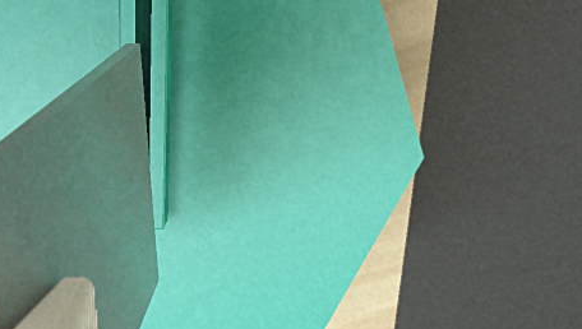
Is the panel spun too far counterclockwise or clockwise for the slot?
Counterclockwise
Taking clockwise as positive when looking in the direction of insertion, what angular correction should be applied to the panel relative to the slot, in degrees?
5°
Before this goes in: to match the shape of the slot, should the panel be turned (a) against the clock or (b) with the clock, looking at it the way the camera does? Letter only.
b
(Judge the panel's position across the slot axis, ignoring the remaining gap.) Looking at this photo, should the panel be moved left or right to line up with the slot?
It should be moved left.
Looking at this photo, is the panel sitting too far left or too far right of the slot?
It's sitting too far right.
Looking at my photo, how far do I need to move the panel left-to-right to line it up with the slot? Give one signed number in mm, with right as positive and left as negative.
-1.8 mm
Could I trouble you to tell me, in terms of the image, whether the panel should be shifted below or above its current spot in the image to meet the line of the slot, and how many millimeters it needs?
Above, 8.9 mm
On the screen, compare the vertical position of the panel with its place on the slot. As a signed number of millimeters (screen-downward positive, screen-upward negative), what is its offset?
+8.9 mm
